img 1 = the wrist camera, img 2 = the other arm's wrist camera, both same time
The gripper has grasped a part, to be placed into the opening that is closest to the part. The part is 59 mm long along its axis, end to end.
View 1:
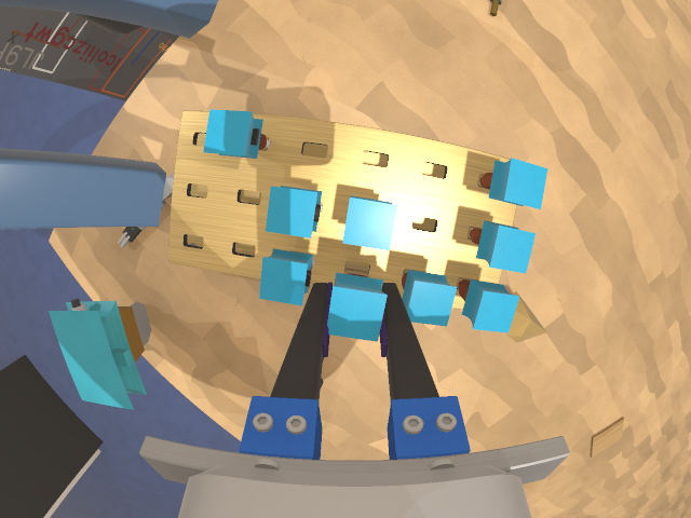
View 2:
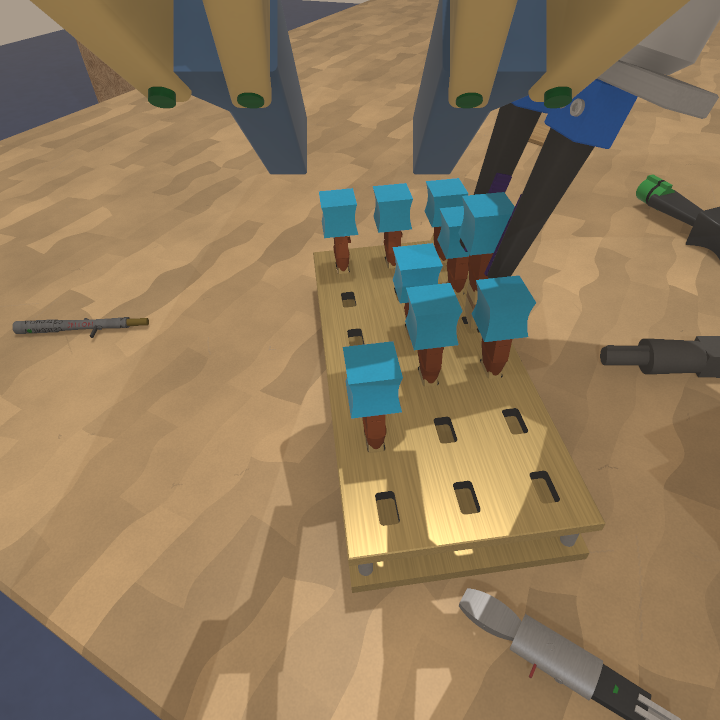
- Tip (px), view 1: (356, 268)
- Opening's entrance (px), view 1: (357, 267)
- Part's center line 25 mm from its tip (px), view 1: (356, 283)
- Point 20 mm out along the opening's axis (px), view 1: (357, 279)
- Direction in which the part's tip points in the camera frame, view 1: [0.01, -0.23, 0.97]
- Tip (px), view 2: (472, 324)
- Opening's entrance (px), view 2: (471, 324)
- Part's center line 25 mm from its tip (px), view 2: (479, 278)
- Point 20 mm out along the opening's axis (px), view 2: (476, 288)
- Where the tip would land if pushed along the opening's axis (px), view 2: (472, 324)
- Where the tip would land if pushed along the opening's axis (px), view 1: (356, 268)
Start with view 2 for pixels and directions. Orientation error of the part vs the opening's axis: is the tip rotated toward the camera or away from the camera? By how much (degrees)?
0°
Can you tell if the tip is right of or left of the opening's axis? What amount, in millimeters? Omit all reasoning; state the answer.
0 mm
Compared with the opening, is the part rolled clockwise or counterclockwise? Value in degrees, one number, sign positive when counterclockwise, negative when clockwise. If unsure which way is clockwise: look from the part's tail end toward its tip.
0
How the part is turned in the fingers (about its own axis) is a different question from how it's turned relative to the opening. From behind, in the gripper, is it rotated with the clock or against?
with
